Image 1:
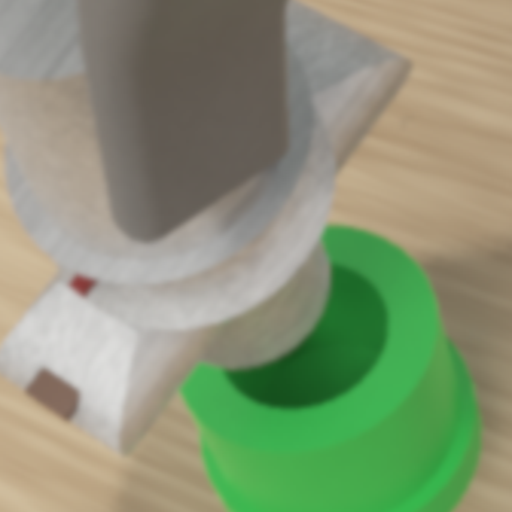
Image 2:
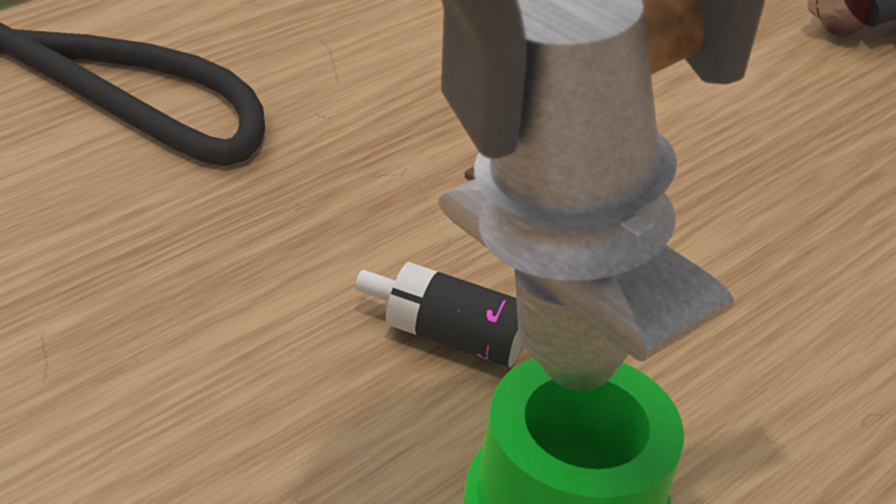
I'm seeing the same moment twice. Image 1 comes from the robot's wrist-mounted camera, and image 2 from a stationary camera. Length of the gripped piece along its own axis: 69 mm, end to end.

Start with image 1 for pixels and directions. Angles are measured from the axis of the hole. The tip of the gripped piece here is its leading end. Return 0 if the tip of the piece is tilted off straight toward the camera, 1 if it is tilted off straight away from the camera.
1
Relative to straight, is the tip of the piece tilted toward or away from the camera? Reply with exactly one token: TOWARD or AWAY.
AWAY
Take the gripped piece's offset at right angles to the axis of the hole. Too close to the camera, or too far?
Too close.
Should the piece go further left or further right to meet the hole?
right
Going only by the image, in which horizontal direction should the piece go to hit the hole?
Rightward
